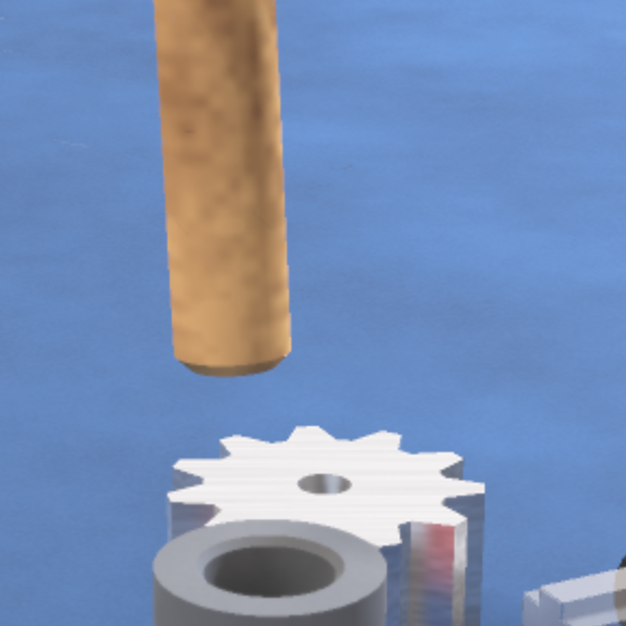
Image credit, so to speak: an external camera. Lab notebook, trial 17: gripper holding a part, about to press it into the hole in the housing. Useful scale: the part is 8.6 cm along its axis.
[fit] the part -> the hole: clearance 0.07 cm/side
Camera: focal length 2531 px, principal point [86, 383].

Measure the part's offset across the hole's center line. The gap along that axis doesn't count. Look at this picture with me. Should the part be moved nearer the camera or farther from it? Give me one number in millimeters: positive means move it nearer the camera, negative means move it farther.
+6.4 mm
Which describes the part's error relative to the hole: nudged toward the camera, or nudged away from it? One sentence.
It's nudged away from the camera.
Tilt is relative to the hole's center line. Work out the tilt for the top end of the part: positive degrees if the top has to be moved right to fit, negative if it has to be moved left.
+3°
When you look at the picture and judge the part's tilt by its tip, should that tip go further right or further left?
The tip should go further left.
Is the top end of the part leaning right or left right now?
Left
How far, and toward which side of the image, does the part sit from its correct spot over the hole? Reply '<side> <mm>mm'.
left 3.5mm
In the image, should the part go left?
No
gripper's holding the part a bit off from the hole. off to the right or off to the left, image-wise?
to the left
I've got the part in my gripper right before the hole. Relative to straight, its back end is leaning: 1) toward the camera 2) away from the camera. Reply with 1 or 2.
2
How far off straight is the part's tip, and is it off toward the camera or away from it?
6°, toward the camera
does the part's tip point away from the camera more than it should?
no
